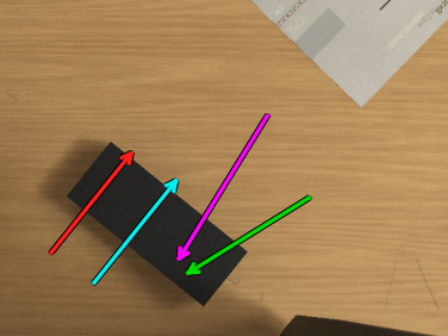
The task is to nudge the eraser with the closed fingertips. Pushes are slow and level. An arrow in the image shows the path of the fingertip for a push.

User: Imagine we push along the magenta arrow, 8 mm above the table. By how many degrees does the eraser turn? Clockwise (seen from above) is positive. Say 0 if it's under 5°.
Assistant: 39
